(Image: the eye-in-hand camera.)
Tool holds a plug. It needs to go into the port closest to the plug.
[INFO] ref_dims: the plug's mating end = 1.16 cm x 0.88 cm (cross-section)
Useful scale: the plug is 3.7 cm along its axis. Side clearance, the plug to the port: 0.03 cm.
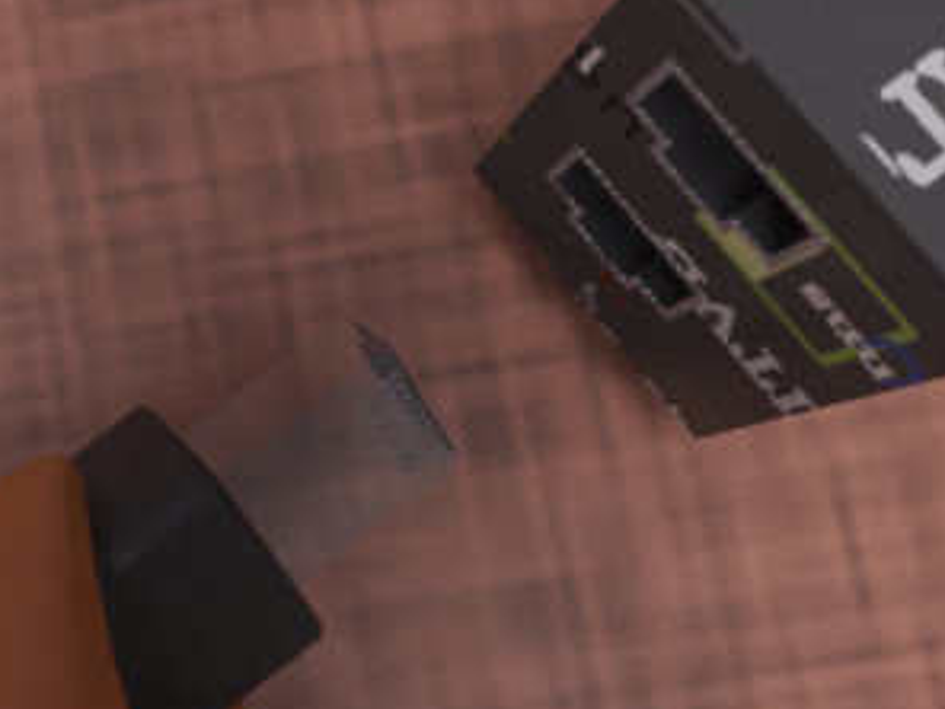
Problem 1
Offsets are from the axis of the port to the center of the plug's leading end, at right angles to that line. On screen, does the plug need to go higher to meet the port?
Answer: No
